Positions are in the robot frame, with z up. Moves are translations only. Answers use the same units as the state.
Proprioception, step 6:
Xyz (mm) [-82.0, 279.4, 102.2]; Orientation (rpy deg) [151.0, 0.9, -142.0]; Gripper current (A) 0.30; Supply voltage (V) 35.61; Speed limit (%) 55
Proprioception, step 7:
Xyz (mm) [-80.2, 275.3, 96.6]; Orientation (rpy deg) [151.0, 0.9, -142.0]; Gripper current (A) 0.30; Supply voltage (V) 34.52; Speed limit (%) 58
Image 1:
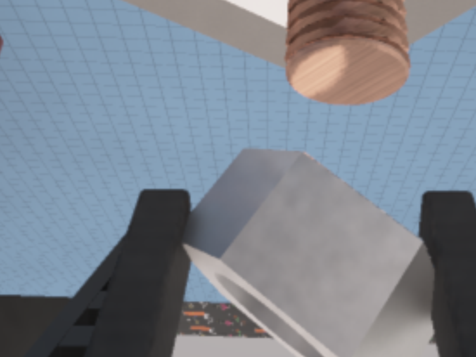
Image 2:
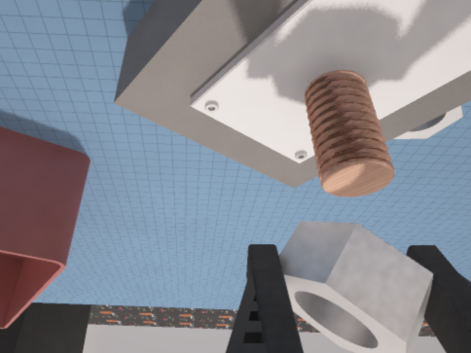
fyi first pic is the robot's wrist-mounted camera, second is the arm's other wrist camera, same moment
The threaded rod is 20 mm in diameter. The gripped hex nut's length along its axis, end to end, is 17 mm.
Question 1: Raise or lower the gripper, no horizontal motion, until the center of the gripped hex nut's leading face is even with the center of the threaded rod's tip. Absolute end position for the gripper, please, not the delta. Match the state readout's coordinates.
[-80.2, 275.3, 76.7]
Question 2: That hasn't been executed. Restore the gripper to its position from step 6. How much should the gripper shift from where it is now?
[-1.8, 4.1, 5.6]
